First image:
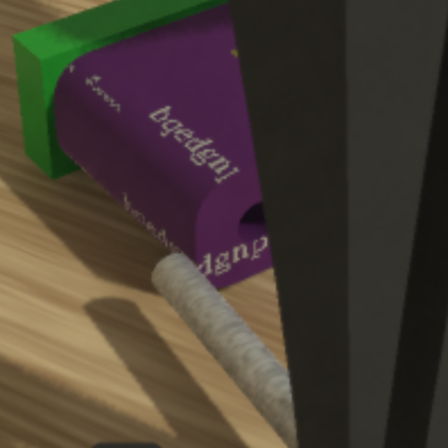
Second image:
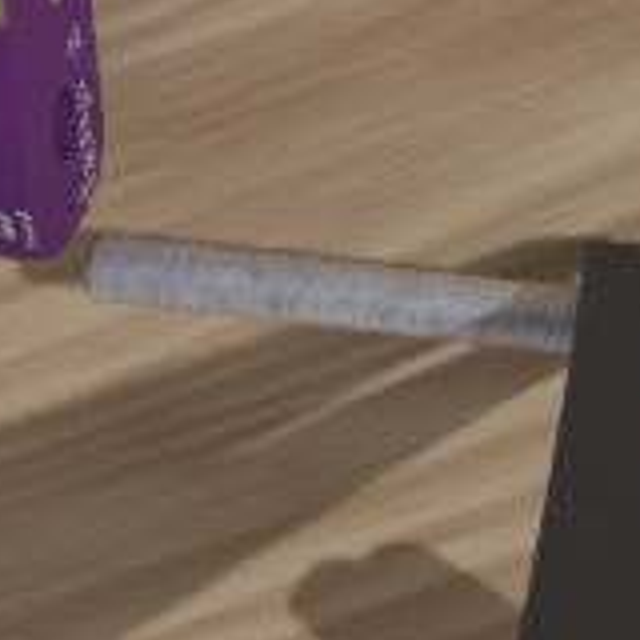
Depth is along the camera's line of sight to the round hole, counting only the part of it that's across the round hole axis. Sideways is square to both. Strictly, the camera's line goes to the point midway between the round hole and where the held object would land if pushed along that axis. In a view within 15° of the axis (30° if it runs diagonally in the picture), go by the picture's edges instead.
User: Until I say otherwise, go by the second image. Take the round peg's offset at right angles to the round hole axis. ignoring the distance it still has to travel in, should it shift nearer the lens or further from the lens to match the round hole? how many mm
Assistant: nearer the lens, 7.5 mm

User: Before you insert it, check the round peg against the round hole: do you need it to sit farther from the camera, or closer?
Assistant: Closer

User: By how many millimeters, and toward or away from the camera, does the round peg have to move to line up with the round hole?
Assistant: 7.5 mm toward the camera.

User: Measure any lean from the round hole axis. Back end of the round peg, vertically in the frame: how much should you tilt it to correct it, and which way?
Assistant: 5°, up

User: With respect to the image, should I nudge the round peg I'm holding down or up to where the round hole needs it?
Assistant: up

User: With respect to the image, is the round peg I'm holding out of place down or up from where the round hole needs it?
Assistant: down

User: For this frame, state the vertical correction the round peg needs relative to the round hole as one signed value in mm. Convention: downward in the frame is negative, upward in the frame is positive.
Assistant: +10.6 mm

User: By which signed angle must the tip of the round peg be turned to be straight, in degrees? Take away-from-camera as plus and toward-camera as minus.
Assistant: +2°

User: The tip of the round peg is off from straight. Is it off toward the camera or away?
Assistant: toward
